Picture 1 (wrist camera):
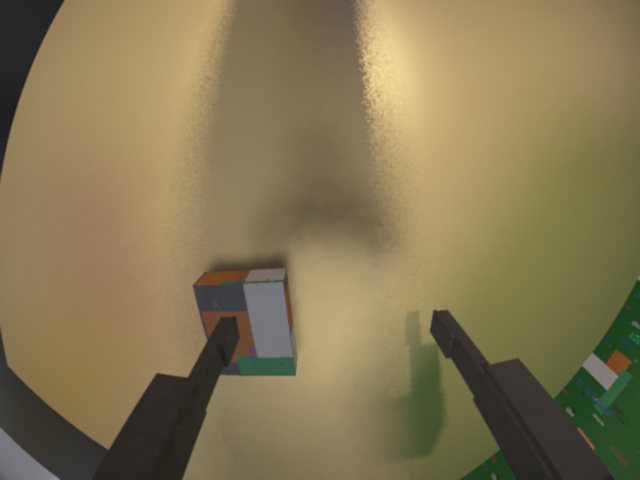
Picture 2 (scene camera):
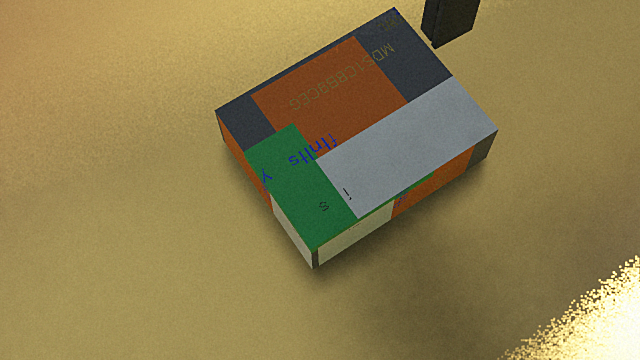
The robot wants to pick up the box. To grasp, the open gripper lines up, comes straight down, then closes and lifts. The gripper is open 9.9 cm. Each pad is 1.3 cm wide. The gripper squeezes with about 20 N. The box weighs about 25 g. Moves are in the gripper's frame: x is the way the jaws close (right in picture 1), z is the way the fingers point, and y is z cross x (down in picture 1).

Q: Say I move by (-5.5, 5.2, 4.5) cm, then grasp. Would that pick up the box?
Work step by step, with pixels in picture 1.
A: Open fingertips: (194, 349) and (324, 353)
Their height above the table: 1.2 cm
Way in: clear.
The fingers overlap it by 1.1 cm from their tips.
Width at the pads: 5.8 cm
Once gripped, the pads press on it head-on.
Weight: about 25 g
Center of mass: (249, 325), 2.4 cm horizontally from the middle of where it's gripped
The pads can hold that.
Answer: Yes
